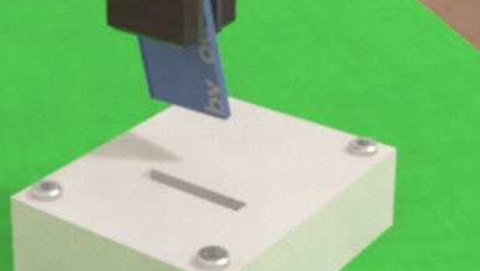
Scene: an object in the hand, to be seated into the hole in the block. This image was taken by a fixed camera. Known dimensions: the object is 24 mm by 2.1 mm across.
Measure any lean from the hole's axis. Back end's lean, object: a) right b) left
b
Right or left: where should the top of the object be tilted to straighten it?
right
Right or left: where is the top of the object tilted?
left
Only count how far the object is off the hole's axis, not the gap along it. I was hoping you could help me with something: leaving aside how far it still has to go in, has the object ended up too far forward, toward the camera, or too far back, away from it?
back
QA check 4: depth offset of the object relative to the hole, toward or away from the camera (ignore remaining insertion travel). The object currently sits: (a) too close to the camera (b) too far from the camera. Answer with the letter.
b
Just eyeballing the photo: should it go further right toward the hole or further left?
It should go further right.
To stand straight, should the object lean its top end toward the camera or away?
away
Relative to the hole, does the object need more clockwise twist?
No.
